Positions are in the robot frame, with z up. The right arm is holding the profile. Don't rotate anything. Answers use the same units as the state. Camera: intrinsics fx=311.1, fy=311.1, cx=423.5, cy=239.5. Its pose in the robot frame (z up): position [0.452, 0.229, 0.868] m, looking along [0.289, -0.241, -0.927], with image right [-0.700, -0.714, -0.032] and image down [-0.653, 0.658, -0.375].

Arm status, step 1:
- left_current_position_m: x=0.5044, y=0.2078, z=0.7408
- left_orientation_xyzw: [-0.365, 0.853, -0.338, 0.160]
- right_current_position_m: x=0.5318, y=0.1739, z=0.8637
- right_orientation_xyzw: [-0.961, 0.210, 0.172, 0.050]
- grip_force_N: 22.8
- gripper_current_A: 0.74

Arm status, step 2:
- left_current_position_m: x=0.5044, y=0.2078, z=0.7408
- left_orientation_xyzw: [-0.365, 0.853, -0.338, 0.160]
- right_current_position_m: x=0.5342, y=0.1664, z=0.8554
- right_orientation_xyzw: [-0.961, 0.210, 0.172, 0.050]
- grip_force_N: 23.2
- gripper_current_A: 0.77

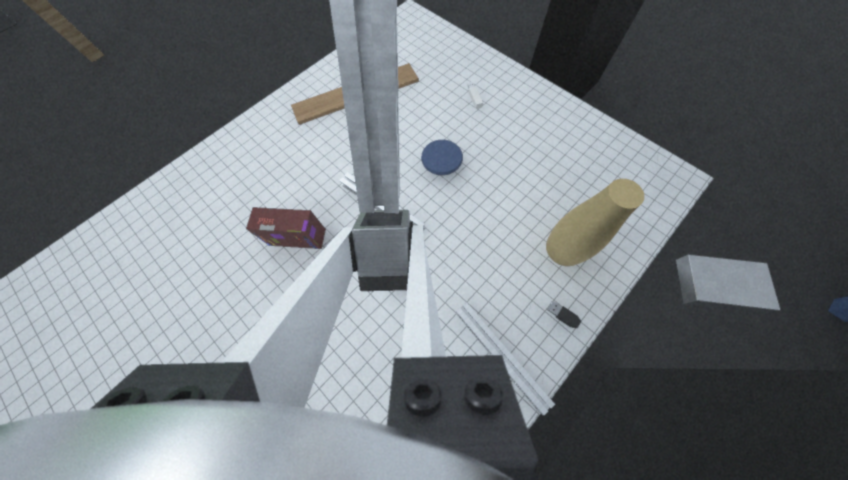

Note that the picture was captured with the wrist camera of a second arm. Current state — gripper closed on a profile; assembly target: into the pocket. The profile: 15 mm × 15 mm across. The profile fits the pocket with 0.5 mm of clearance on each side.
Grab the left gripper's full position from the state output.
x=0.5044, y=0.2078, z=0.7408
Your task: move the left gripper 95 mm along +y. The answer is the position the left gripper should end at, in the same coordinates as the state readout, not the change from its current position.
x=0.5044, y=0.3028, z=0.7408
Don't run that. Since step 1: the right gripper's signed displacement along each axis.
x=0.0024, y=-0.0075, z=-0.0083
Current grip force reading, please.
23.2 N
